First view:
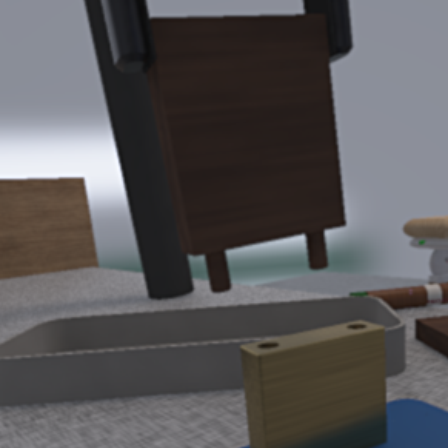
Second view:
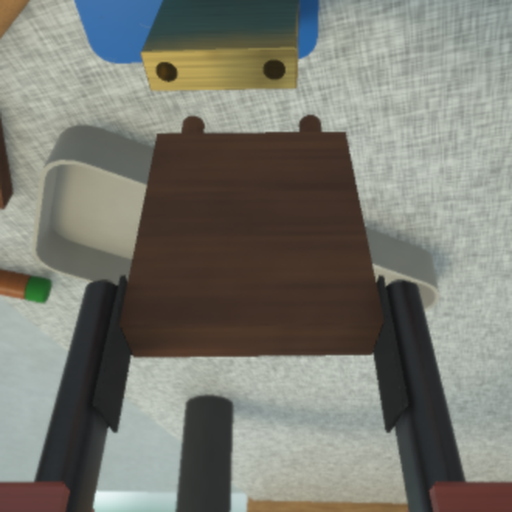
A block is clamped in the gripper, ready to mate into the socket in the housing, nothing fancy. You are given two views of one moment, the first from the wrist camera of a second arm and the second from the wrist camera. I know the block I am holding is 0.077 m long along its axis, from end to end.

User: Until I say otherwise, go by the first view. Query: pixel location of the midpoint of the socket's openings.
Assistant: (314, 335)
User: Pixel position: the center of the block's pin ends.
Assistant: (272, 279)
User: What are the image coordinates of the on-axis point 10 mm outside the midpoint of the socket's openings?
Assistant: (312, 307)
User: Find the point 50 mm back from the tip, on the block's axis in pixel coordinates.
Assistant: (248, 120)
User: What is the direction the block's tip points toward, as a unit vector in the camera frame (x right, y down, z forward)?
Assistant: [0.14, 0.94, 0.31]
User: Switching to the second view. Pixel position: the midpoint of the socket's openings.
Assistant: (219, 70)
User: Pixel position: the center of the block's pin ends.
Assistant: (251, 123)
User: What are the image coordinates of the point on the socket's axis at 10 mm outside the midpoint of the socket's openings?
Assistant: (215, 88)
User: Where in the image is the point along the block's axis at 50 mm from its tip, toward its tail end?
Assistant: (252, 245)
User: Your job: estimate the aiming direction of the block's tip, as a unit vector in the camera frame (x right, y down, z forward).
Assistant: [-0.01, -0.77, 0.64]
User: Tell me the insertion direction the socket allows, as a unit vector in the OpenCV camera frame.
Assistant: [0.07, -0.78, 0.62]
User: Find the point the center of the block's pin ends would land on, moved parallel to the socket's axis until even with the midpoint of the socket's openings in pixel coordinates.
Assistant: (257, 84)
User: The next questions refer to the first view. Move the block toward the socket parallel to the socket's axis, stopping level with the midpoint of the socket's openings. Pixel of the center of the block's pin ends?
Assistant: (276, 339)
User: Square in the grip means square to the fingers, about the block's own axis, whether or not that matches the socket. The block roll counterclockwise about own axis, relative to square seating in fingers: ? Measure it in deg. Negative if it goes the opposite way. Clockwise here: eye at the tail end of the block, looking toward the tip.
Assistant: 0
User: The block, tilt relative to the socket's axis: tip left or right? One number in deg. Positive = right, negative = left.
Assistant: 4
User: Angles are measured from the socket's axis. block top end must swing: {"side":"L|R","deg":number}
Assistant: {"side":"R","deg":4}
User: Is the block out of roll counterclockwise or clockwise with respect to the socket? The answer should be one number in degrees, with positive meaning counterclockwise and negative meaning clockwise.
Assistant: -4
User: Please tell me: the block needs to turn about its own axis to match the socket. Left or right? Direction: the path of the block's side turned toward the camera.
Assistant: Right
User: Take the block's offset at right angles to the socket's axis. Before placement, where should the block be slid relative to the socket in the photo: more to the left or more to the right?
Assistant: It should be slid more to the right.
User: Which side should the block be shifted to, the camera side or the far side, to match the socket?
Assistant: The far side, 1 mm.
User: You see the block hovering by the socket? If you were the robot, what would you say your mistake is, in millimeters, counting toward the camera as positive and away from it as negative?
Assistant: +1 mm
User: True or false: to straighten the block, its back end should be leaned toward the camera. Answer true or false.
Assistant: false
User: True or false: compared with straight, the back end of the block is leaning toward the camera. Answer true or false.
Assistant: true
